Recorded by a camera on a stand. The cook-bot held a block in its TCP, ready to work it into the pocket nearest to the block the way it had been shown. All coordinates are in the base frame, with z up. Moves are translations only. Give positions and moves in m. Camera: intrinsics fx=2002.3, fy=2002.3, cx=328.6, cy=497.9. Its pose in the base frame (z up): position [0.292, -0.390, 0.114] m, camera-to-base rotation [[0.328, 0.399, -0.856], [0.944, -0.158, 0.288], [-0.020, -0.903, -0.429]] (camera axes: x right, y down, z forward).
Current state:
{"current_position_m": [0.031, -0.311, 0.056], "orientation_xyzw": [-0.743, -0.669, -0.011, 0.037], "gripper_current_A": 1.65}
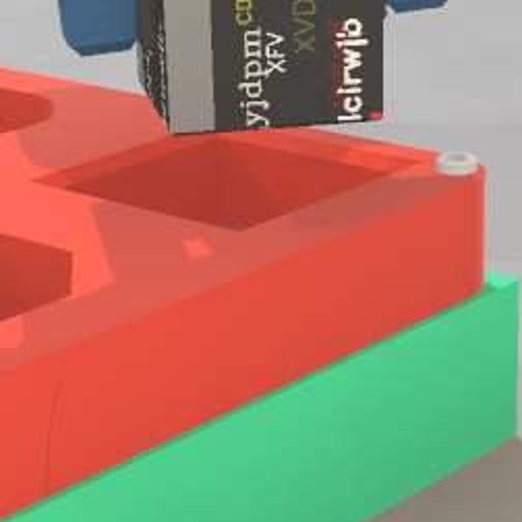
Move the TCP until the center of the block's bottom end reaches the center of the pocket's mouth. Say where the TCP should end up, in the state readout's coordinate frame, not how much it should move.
[0.026, -0.314, 0.045]
